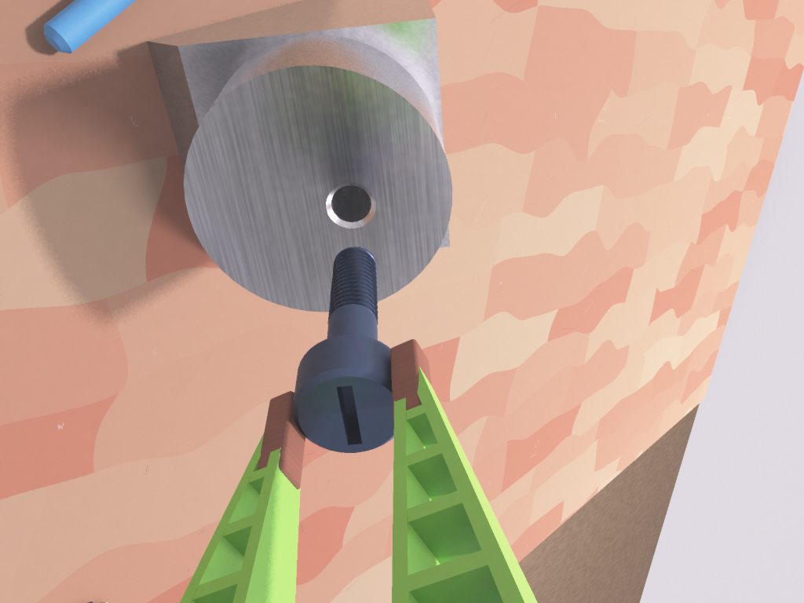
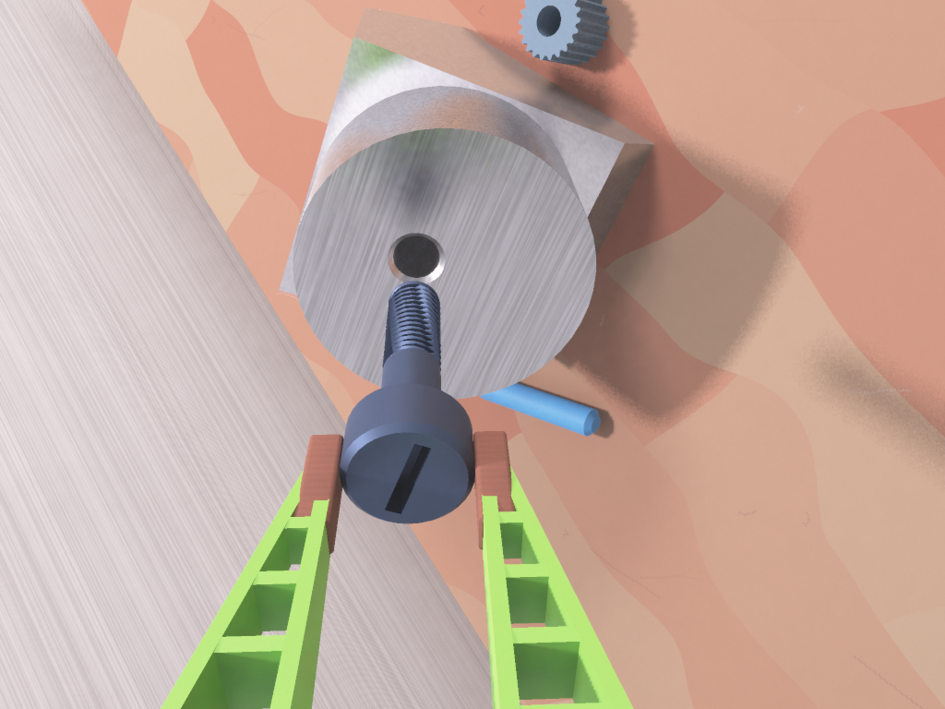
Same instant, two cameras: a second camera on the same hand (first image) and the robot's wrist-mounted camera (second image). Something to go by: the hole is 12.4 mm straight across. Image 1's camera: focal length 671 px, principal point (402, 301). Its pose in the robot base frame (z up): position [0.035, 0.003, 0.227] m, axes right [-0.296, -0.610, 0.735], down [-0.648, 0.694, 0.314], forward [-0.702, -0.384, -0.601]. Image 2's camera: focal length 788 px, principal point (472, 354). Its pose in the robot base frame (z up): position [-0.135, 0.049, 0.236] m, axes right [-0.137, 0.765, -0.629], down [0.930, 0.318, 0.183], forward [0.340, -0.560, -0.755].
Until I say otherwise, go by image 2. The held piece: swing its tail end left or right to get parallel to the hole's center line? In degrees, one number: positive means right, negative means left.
0
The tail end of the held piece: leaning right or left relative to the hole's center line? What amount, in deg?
0°
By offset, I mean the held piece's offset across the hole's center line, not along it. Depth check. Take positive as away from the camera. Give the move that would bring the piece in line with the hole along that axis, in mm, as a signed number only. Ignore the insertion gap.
+3.8
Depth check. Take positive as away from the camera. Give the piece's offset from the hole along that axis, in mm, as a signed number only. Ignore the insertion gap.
-3.8
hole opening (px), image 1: (351, 206)
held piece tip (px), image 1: (355, 264)
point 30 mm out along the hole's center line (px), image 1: (348, 253)
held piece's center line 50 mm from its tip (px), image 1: (350, 383)
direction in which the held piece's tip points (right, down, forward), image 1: [-0.04, -0.55, 0.84]
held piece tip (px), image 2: (414, 302)
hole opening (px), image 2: (416, 259)
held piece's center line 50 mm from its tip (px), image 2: (409, 441)
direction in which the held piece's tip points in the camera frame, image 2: [-0.04, -0.55, 0.83]
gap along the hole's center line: 29.9 mm
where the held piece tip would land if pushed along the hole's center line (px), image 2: (416, 246)
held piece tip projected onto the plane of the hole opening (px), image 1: (356, 216)
